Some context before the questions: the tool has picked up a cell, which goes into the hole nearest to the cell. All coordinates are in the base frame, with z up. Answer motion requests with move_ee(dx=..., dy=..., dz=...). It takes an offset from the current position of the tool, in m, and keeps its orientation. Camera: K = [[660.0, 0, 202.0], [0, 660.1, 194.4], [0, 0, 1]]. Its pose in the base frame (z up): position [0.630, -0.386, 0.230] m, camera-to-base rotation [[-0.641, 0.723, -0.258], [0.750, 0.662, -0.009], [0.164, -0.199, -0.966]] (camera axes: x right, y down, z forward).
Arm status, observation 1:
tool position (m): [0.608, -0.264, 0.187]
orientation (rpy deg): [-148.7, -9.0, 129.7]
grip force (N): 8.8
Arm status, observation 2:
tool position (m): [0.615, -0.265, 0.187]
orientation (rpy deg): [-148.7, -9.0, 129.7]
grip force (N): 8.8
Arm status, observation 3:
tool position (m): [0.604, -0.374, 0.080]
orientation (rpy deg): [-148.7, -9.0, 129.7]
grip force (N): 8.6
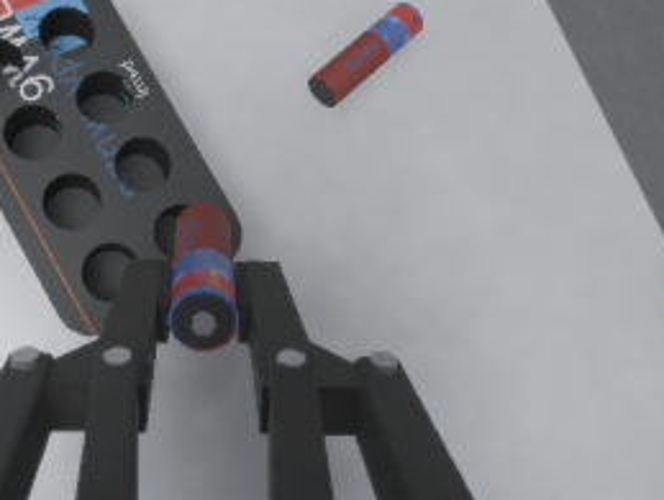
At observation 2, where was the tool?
[0.615, -0.265, 0.187]
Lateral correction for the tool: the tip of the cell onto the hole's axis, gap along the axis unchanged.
move_ee(dx=0.003, dy=-0.003, dz=0.000)
